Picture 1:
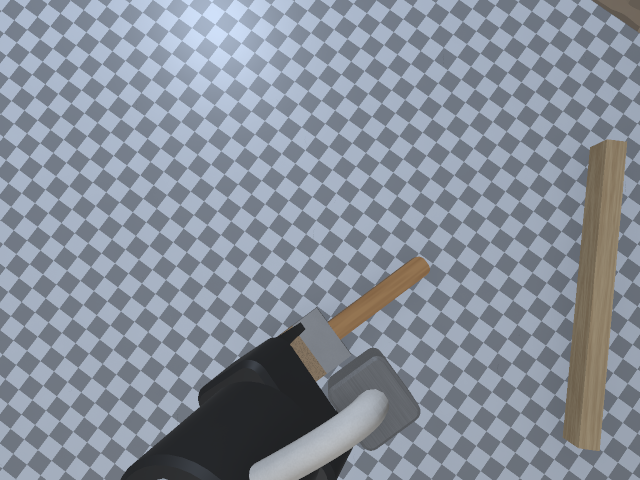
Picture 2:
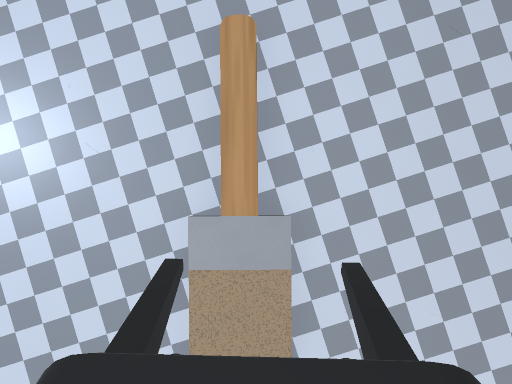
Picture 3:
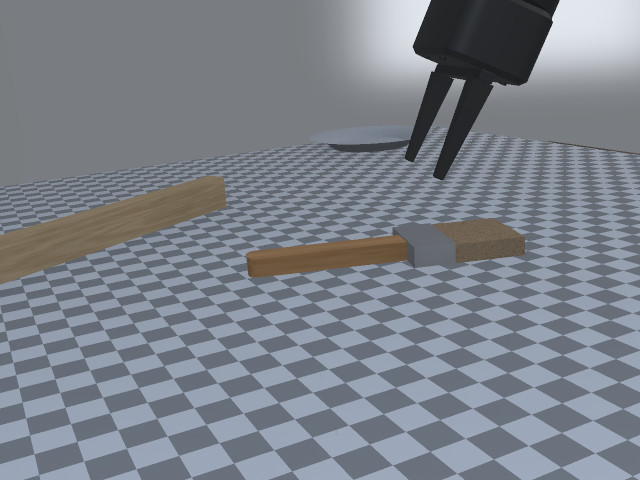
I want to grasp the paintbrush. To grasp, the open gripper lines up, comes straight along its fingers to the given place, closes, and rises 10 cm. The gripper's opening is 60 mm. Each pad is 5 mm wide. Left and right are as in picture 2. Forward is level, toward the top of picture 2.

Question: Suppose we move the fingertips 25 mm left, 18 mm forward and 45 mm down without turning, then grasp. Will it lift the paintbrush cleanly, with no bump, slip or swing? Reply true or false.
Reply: false

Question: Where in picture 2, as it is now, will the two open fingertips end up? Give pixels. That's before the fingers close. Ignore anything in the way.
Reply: [151, 212] and [271, 214]

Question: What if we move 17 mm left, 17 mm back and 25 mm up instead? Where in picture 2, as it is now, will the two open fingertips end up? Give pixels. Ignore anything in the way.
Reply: [111, 329] and [301, 334]

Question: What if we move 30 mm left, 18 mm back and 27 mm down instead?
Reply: [128, 294] and [261, 297]

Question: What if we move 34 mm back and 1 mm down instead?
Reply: [183, 353] and [341, 357]
